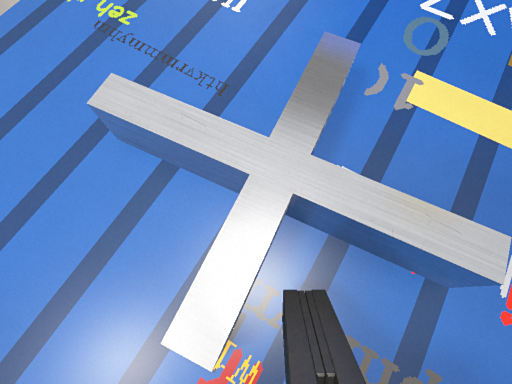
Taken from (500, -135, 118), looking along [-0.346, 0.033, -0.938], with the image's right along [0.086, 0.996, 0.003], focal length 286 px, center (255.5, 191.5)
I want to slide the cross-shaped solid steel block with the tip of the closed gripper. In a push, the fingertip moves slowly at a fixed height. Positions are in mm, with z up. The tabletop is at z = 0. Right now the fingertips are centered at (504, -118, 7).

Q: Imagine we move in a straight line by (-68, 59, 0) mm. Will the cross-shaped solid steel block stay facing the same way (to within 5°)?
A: No

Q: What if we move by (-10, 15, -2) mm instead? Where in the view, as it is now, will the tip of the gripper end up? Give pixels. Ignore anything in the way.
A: (336, 274)

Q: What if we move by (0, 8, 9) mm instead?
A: (330, 303)
